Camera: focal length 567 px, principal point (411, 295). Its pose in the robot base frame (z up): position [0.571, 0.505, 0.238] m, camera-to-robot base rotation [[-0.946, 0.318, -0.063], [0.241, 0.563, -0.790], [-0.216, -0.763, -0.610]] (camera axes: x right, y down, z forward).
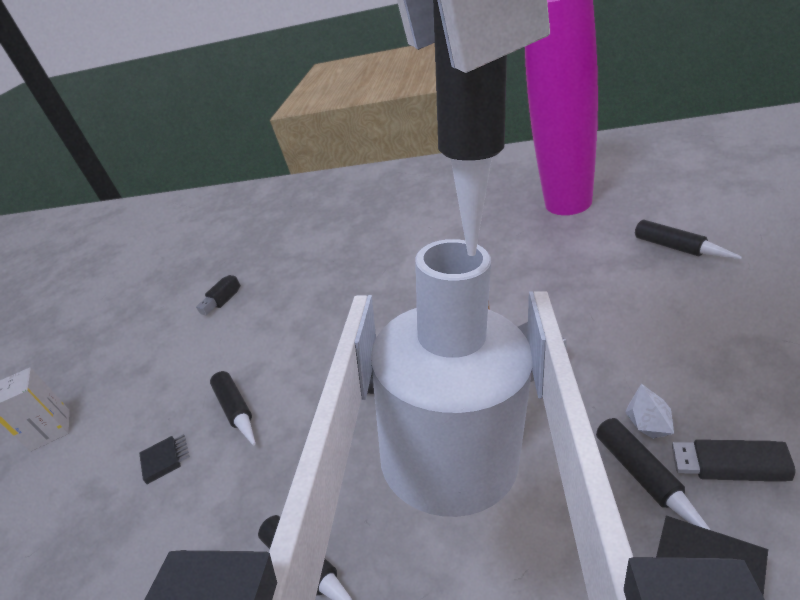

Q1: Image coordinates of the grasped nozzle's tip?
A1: (471, 254)
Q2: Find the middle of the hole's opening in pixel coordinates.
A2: (453, 257)
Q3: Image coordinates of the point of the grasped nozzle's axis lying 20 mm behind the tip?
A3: (471, 163)
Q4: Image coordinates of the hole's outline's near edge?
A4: (452, 274)
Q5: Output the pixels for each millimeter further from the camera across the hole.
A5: 2.3
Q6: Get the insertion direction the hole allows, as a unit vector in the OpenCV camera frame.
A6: [0.03, 0.81, 0.59]
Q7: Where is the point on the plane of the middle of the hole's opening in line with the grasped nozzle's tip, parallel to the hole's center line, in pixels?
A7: (470, 274)
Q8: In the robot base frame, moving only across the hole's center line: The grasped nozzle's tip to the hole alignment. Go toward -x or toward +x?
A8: +x
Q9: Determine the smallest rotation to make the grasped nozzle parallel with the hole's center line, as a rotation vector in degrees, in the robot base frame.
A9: [-6, 0, -1]
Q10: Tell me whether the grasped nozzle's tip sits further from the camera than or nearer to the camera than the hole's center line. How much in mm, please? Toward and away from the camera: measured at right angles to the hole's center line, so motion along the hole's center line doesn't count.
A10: 7.0 mm nearer
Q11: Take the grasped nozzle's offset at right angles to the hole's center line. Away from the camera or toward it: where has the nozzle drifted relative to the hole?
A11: Toward it
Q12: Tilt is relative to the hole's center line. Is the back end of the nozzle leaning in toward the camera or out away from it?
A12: away
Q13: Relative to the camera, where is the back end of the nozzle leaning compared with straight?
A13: Away from the camera
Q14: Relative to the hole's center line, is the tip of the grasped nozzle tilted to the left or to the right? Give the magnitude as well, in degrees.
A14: 2 degrees right
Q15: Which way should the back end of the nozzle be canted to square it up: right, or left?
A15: It should be canted right.
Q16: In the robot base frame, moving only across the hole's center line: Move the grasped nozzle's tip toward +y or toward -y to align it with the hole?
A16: -y
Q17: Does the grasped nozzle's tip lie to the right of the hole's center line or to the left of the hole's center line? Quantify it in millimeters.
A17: 4.1 mm right
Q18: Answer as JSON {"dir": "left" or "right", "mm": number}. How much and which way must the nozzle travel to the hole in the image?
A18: {"dir": "left", "mm": 4.1}
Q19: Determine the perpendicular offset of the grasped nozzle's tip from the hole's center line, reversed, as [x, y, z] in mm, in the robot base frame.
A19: [1.6, -8.0, 0.3]
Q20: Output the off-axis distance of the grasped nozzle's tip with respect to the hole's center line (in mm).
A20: 8.1
